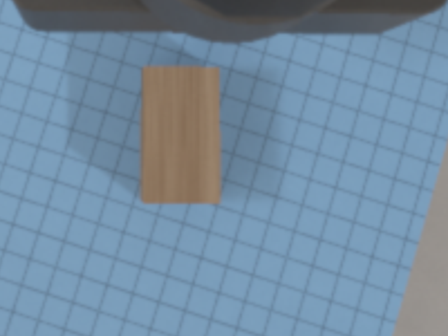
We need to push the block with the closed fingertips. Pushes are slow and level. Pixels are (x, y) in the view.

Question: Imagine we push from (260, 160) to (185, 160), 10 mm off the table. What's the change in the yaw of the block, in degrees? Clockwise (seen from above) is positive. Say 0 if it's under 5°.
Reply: 31
